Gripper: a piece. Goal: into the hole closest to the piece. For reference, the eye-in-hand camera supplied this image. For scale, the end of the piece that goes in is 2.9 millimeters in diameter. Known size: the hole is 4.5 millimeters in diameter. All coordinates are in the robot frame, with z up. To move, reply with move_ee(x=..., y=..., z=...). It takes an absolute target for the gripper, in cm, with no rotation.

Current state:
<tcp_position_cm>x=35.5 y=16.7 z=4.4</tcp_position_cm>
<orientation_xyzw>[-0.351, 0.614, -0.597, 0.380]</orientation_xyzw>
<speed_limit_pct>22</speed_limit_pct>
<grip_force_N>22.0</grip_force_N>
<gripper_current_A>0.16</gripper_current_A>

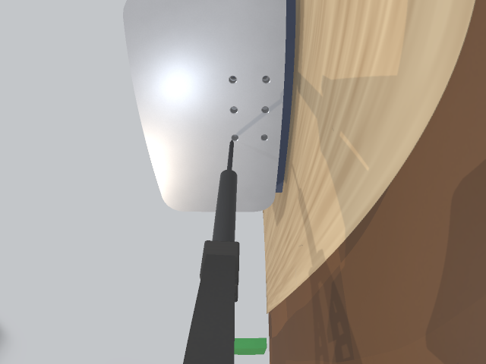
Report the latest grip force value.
22.0 N
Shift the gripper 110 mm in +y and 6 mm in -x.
move_ee(x=34.9, y=27.7, z=4.4)
